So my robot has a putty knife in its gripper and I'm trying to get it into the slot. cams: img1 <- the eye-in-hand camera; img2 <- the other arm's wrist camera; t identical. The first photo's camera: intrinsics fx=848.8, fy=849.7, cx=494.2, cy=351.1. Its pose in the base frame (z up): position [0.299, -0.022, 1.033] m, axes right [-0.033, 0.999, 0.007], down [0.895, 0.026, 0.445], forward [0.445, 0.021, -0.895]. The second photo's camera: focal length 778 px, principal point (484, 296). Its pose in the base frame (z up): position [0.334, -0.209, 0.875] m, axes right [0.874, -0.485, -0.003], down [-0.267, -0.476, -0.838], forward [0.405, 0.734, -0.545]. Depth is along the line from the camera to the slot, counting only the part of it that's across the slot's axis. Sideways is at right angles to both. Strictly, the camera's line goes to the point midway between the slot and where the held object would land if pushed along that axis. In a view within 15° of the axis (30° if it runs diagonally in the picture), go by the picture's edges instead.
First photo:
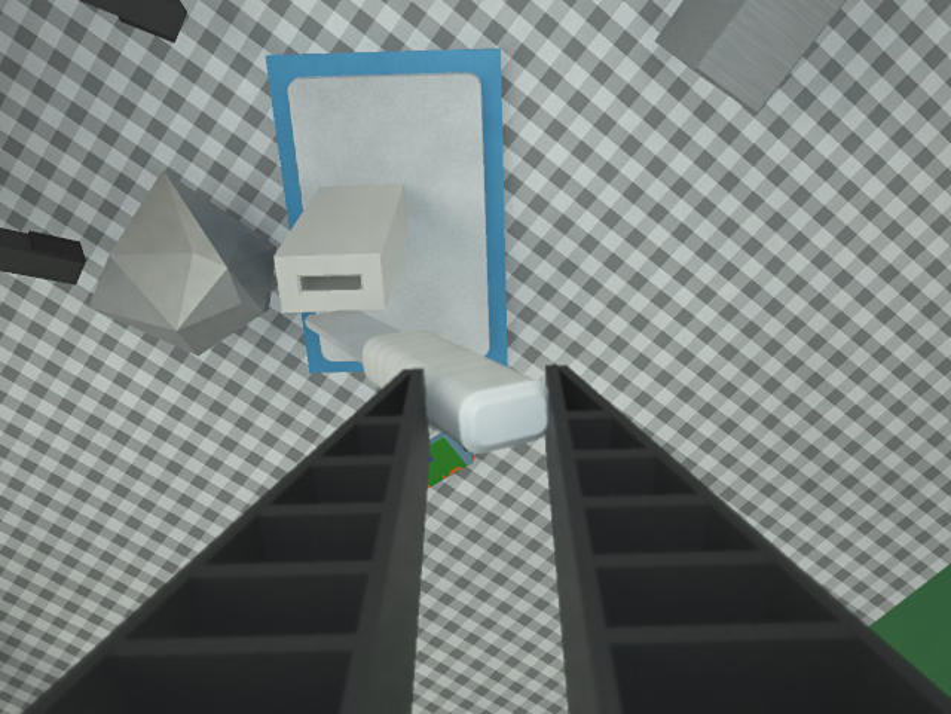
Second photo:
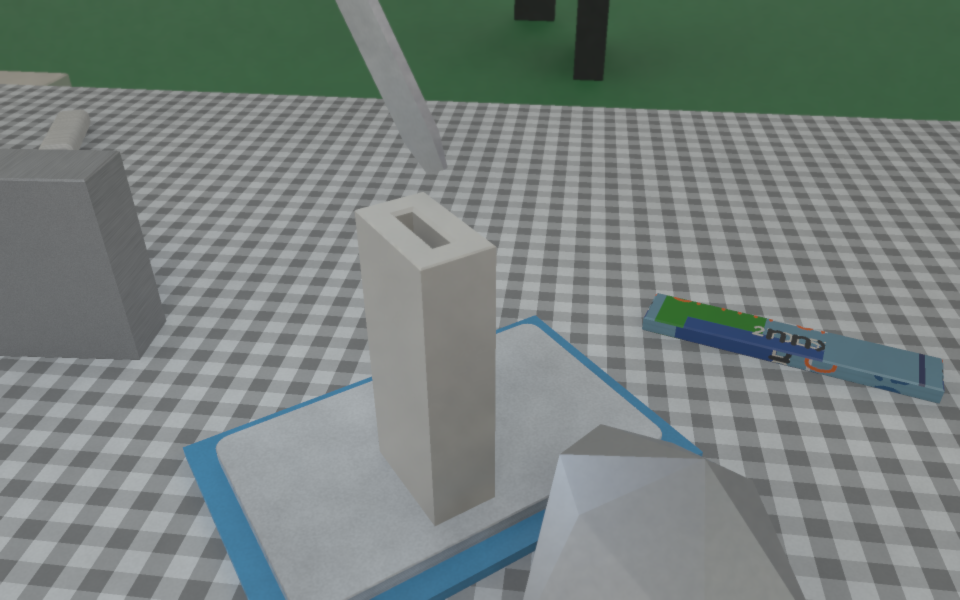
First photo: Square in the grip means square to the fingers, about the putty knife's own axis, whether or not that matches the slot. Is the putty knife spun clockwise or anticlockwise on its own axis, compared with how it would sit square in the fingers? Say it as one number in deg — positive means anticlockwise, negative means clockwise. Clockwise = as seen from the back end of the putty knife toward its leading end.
3
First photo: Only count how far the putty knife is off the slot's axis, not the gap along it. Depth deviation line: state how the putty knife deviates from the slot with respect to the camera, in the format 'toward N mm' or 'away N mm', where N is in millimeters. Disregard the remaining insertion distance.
away 4 mm
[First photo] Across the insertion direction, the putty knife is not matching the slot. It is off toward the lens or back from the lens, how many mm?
Back from the lens, 4 mm.
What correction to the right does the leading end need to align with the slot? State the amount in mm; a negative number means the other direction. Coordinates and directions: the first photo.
-2
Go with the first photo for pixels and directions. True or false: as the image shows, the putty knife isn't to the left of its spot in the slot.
True
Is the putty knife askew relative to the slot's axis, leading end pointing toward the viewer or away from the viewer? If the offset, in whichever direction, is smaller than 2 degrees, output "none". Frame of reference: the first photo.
away
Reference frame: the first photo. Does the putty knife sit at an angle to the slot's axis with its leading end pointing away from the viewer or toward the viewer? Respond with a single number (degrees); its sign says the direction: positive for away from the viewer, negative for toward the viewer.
24
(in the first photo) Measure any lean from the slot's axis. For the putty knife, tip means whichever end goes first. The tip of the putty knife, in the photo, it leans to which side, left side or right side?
left
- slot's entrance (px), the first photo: (330, 284)
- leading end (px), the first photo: (325, 314)
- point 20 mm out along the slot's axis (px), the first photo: (318, 311)
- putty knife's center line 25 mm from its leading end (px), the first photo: (349, 327)
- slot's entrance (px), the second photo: (422, 226)
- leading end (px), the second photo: (436, 170)
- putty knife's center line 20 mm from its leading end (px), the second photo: (395, 84)
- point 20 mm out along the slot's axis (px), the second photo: (418, 141)
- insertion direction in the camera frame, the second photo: [0.00, 0.84, 0.55]
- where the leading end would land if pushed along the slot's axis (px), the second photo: (438, 221)
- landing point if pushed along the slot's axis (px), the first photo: (332, 297)
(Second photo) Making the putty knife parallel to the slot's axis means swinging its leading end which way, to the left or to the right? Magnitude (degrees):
23 degrees left
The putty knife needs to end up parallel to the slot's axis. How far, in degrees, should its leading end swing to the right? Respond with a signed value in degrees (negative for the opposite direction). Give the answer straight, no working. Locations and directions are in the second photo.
-23
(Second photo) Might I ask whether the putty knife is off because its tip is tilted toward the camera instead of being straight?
Yes
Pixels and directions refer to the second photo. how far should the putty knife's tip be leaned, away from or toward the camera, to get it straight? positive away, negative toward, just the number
+18°
